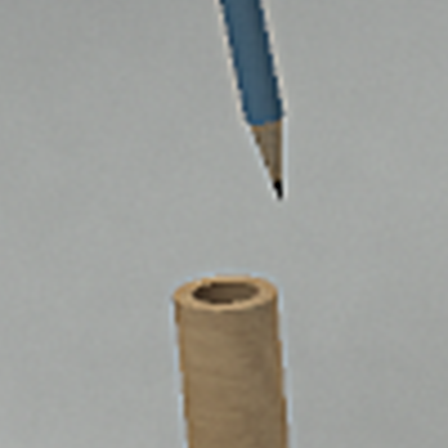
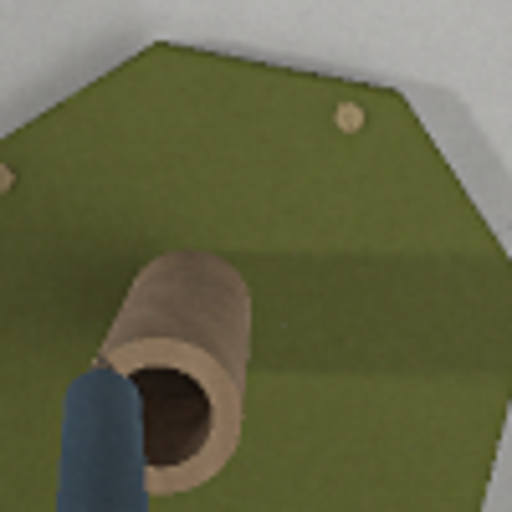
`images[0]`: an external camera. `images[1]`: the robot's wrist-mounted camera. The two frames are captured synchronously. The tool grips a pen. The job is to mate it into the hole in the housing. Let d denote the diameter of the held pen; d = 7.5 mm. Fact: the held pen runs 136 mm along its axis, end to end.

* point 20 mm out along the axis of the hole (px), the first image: [216, 195]
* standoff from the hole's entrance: 20.1 mm
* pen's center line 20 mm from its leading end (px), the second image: [102, 414]
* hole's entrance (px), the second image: [158, 417]
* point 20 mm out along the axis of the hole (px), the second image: [145, 462]
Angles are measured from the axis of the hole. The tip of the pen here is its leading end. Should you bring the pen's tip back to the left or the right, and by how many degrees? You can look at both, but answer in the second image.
The right, 6°
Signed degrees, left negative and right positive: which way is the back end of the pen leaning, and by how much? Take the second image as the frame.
+6°
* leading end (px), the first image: [281, 198]
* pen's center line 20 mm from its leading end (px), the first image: [261, 101]
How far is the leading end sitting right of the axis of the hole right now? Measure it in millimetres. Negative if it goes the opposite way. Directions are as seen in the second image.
-4.7
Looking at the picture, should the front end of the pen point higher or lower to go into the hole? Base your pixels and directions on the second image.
lower
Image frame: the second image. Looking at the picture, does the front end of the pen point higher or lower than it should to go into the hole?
higher
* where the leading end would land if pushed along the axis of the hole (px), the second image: [119, 322]
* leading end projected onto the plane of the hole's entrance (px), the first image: [288, 296]
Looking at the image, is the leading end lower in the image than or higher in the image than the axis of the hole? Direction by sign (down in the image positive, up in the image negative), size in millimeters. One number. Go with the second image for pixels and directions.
-12.0
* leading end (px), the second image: [102, 358]
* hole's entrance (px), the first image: [225, 292]
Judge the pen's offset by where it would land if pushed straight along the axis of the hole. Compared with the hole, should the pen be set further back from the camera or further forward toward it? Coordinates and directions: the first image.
Further back
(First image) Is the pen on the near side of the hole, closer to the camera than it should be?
Yes
